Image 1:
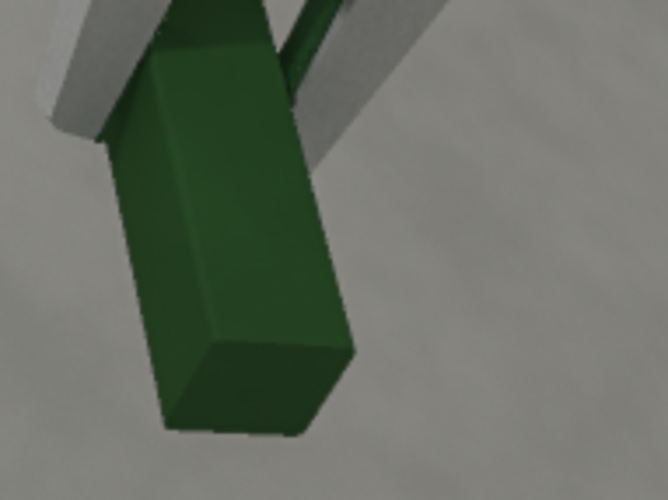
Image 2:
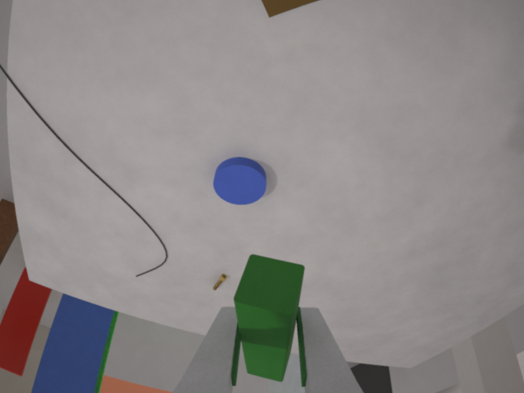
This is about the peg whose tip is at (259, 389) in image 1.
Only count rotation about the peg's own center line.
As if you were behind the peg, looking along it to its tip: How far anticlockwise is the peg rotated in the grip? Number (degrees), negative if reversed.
-14
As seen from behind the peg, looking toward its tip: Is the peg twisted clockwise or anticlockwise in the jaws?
Clockwise
